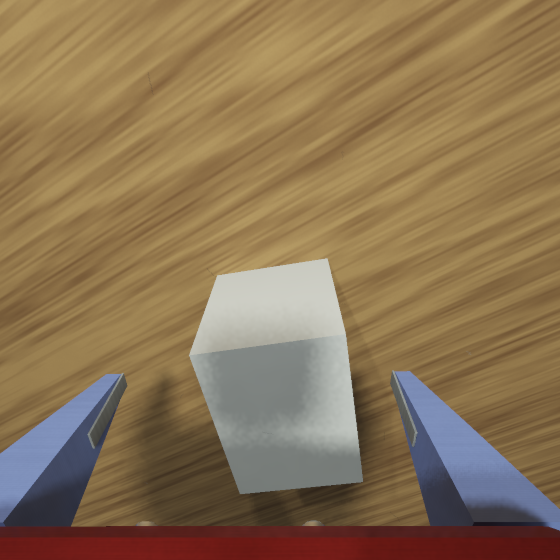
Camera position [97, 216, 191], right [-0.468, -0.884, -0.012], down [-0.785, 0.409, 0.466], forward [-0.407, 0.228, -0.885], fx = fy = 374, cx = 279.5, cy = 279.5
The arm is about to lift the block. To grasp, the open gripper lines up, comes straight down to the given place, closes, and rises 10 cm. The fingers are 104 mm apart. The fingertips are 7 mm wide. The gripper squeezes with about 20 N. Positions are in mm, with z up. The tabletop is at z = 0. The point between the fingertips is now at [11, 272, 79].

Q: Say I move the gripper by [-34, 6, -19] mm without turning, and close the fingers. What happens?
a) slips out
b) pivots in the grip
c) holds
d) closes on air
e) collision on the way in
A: c

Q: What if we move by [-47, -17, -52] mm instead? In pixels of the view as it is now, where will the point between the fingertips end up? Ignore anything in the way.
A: [331, 359]

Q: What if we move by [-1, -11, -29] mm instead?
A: [283, 328]

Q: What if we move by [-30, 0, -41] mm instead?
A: [290, 362]
